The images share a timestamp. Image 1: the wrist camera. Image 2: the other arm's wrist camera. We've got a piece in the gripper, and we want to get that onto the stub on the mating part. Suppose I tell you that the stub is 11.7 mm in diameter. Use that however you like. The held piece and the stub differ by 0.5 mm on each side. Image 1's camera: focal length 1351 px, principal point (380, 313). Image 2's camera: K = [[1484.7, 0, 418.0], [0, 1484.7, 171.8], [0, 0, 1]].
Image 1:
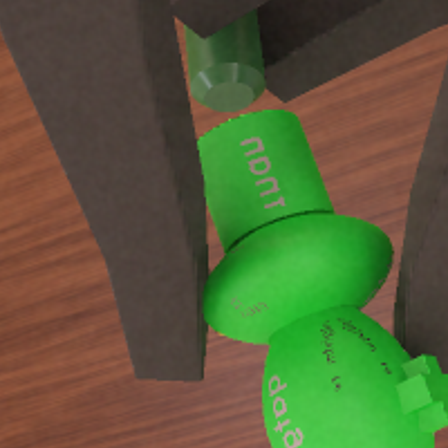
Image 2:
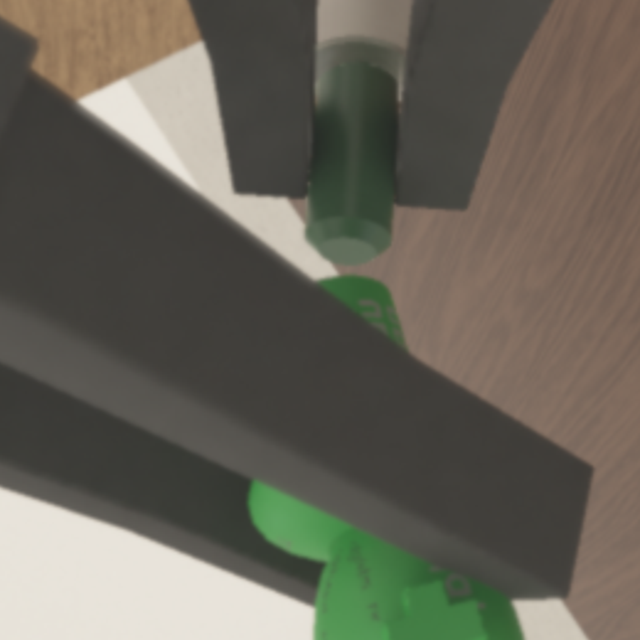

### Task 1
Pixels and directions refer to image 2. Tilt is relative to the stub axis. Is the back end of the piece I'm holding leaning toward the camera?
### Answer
Yes.

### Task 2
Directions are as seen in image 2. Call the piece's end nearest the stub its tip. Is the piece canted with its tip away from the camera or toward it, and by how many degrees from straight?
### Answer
Tip away from the camera, 4°

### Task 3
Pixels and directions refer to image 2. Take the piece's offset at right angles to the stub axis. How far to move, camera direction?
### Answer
3 mm away from the camera.

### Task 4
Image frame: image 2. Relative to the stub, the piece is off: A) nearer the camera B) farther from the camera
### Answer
A

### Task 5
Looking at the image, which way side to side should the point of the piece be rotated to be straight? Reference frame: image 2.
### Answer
Right

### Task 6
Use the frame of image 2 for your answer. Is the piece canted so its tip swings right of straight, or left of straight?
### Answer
Left

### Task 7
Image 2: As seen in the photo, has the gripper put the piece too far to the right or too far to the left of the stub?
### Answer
It has put it too far to the left.

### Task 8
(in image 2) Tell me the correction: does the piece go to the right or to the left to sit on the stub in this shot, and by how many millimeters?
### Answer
To the right, 2 millimeters
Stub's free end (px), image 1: (229, 97)
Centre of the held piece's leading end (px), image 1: (244, 137)
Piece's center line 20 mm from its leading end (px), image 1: (289, 258)
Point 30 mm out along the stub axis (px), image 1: (248, 264)
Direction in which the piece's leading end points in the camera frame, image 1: [-0.35, -0.91, 0.23]
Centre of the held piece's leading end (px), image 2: (325, 310)
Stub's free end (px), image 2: (346, 252)
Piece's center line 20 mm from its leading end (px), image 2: (364, 453)
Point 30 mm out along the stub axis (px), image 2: (331, 470)
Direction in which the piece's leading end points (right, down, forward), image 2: [-0.27, -0.80, 0.54]
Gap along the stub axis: 10 mm
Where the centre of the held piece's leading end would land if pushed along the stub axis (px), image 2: (331, 239)
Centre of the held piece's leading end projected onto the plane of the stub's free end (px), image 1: (237, 82)
